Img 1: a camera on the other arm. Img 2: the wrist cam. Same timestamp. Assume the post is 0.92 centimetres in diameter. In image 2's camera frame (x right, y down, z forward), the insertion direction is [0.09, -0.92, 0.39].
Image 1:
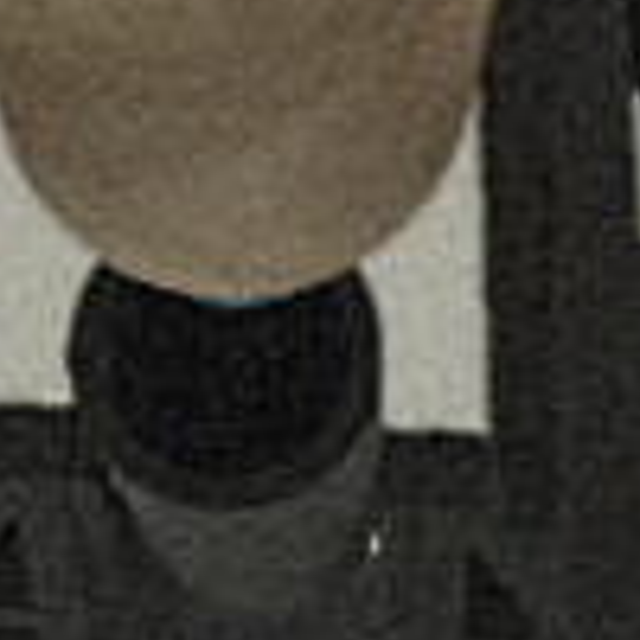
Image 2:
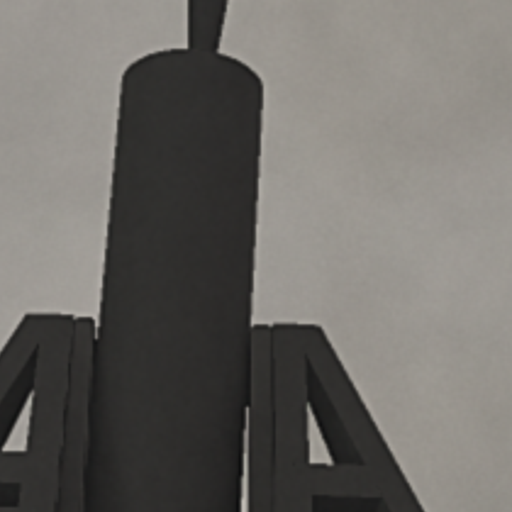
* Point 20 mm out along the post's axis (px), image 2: (183, 248)
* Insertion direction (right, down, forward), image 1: [0.02, -0.32, -0.95]
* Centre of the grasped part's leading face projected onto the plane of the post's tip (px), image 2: (196, 46)
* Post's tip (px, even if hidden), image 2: (201, 61)
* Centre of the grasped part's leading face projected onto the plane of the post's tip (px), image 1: (223, 326)
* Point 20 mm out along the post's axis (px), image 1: (247, 375)
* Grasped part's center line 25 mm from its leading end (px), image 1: (246, 430)
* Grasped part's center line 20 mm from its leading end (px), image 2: (177, 286)
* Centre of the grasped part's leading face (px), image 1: (224, 350)
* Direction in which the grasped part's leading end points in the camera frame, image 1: [-0.01, -0.26, -0.97]
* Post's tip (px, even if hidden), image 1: (243, 268)
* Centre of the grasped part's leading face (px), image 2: (192, 84)
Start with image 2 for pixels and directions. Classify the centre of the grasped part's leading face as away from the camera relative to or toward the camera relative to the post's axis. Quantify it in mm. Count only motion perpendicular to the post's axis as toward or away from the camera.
Toward, 2 mm
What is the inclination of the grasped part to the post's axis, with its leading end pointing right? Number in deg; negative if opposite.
-1
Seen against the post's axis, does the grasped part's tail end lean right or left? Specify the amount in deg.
Right, 1 deg
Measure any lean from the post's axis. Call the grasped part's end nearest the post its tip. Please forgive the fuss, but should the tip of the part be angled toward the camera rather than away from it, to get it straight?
No
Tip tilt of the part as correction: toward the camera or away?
As correction, the tip should be tilted 4° away from the camera.
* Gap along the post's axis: 4 mm
